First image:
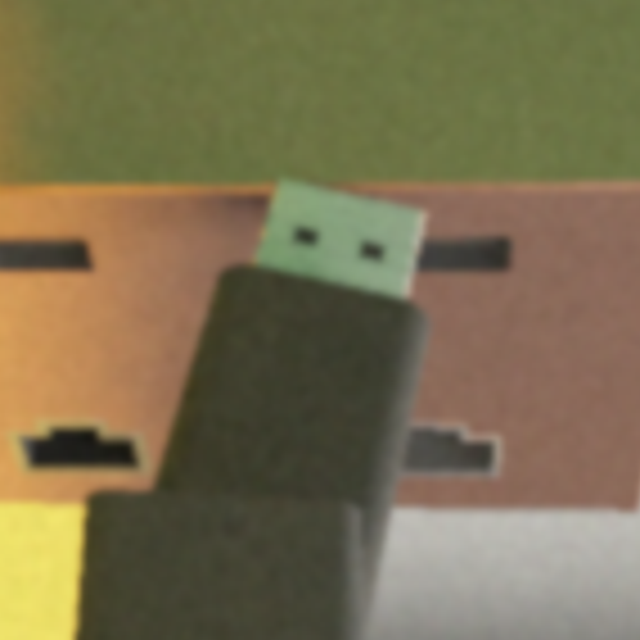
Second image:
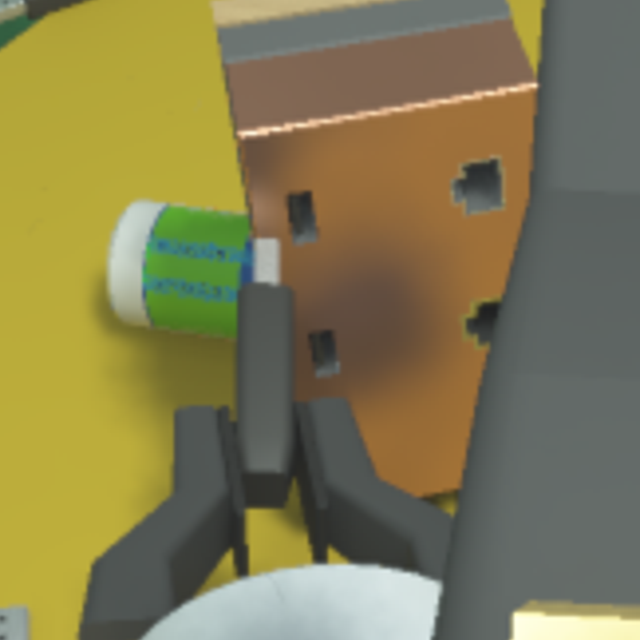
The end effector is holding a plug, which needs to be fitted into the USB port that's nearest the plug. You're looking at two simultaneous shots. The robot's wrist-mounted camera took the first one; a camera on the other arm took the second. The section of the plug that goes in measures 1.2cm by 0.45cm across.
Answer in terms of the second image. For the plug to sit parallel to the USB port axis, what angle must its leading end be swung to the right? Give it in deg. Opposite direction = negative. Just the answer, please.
-10
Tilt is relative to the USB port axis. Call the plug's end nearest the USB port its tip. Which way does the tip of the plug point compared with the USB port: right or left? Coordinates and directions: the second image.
Right
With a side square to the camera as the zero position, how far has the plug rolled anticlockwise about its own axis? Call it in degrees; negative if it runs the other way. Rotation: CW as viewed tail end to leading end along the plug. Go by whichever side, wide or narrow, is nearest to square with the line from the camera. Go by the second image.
-1
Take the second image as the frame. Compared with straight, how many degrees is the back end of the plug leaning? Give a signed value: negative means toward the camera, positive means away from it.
+9°
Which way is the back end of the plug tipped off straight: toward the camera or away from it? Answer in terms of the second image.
The back end is tipped away from the camera.
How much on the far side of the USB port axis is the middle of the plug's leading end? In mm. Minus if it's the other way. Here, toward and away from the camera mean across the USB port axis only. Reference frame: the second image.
+7.0
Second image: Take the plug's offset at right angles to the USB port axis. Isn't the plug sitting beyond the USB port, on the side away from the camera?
Yes
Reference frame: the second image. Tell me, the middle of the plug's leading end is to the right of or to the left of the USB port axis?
Left
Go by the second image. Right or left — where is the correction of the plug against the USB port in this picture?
Right
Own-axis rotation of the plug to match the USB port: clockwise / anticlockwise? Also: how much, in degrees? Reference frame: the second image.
9° anticlockwise
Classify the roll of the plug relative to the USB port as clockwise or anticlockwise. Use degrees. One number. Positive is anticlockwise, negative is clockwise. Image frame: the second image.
-9
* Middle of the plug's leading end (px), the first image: (348, 212)
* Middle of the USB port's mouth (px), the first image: (437, 254)
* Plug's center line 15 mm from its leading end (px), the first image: (312, 351)
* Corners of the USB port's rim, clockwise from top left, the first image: (361, 237), (513, 236), (510, 271), (363, 271)
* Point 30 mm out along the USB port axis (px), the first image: (437, 581)
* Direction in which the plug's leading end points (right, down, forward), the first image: [0.23, -0.75, 0.63]
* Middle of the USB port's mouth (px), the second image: (302, 218)
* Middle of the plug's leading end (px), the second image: (266, 258)
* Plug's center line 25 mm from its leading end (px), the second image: (264, 366)
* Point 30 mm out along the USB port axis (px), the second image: (326, 326)
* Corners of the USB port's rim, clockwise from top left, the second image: (284, 194), (311, 190), (319, 241), (293, 245)
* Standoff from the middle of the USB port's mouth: 1.4 mm
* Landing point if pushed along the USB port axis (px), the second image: (265, 253)
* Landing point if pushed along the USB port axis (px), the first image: (348, 198)
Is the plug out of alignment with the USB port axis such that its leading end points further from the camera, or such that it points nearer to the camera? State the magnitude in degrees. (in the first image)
9° further
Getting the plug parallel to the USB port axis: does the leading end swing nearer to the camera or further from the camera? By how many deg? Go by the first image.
9° nearer
